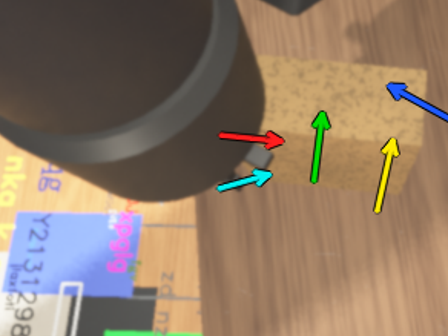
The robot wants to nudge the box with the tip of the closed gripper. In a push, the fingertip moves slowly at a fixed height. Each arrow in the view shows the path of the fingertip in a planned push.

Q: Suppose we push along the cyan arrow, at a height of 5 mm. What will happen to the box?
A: It slides along with almost no turn.
